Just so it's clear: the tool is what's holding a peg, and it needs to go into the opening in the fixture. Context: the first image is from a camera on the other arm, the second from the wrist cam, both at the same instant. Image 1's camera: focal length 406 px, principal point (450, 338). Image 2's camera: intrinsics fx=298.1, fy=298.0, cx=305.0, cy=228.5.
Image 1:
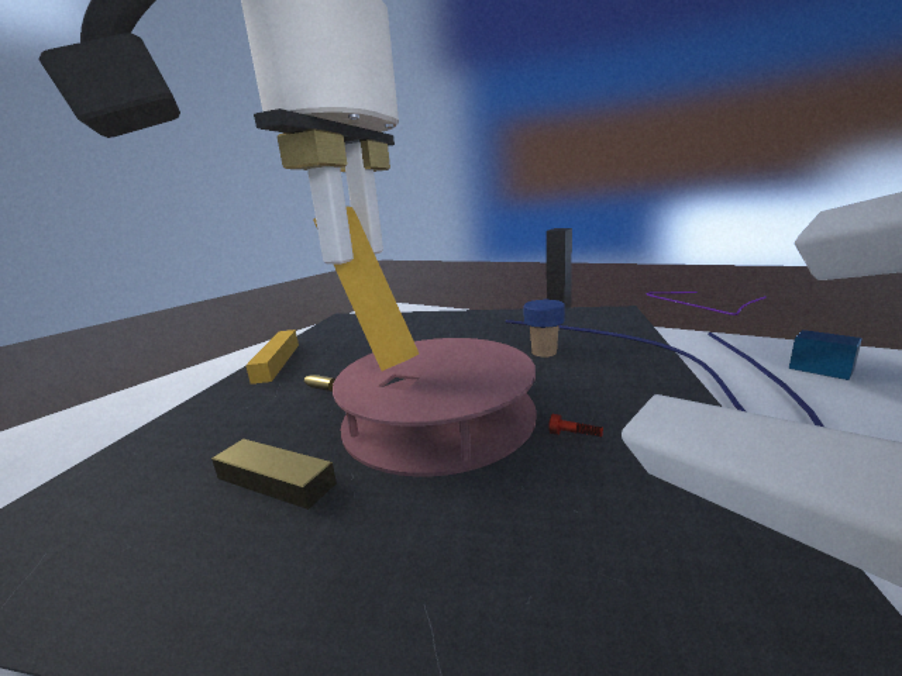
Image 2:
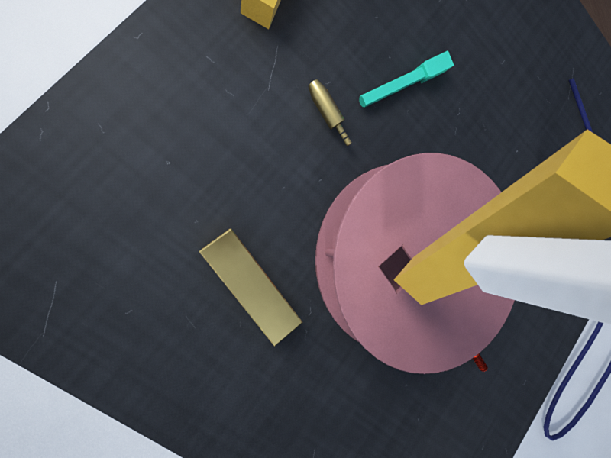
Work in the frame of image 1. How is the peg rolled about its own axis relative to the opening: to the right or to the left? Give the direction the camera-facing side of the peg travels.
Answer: Right
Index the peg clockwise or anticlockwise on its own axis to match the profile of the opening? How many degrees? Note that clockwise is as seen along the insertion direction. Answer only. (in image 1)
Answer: Clockwise, 4°
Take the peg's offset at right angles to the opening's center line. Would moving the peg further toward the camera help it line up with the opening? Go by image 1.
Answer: No
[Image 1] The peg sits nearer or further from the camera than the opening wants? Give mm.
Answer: Nearer, 3.4 mm.
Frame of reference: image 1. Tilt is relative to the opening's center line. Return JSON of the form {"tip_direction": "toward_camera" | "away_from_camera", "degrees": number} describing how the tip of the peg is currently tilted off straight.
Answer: {"tip_direction": "toward_camera", "degrees": 20}
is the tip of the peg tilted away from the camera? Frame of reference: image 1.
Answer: no
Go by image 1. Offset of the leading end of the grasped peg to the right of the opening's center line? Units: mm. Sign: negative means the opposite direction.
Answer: 2.2
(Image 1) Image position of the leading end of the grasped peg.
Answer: (400, 362)
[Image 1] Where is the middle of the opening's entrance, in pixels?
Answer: (399, 381)
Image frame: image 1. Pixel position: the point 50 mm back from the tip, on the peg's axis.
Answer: (365, 283)
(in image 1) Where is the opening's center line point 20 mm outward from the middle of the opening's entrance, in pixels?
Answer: (395, 350)
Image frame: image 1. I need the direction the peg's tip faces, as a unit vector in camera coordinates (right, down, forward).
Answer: [0.41, 0.91, 0.02]
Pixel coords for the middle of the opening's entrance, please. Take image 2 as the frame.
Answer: (400, 268)
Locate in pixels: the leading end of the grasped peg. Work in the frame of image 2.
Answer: (417, 280)
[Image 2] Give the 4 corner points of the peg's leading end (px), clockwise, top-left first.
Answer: (413, 256), (440, 280), (421, 305), (393, 279)
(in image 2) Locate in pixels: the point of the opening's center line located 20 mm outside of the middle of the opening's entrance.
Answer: (424, 274)
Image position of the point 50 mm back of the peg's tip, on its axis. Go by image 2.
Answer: (478, 246)
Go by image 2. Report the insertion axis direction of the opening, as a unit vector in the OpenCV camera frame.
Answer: [-0.27, -0.01, 0.96]
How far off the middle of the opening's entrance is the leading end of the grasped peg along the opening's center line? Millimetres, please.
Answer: 13.3 mm
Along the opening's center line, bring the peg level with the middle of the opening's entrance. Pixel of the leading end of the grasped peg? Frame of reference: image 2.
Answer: (401, 275)
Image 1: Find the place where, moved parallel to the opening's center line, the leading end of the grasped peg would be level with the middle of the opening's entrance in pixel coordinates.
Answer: (403, 383)
